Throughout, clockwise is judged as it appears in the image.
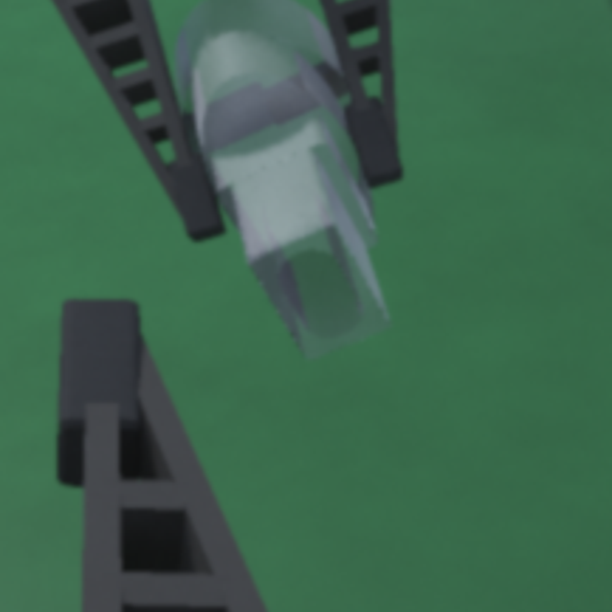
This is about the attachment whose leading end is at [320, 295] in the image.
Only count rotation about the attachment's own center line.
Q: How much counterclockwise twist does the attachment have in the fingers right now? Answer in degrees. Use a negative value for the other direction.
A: 9
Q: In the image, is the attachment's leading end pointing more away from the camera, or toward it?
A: toward
